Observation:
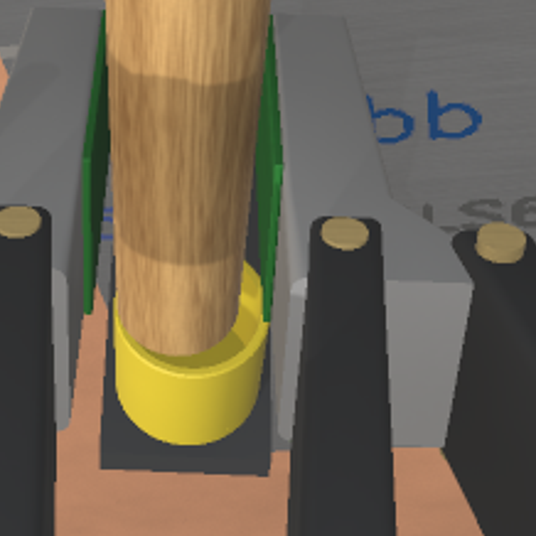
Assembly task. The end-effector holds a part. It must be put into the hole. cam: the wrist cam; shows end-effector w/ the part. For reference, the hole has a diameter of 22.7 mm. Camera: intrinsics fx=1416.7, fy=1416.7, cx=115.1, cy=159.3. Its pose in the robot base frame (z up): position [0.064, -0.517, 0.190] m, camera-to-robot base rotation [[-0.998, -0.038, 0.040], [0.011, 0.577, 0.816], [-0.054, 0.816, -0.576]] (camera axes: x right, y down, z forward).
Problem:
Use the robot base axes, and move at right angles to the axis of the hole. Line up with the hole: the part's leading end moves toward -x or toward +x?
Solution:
-x

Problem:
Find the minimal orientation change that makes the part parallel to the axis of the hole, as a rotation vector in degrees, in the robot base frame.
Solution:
[0, 0, 0]

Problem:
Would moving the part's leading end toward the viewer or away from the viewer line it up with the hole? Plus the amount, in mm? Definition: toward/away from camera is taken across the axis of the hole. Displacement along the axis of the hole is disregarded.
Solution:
1 mm away

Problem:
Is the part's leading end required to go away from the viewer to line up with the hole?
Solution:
Yes

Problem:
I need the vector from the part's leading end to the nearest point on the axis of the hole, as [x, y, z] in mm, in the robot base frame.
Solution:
[-2.4, 0.0, -1.0]
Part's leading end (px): (177, 300)
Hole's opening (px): (192, 306)
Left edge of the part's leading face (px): (116, 297)
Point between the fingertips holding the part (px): (184, 85)
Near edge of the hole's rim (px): (188, 368)
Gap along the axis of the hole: 3 mm
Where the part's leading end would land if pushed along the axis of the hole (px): (177, 311)
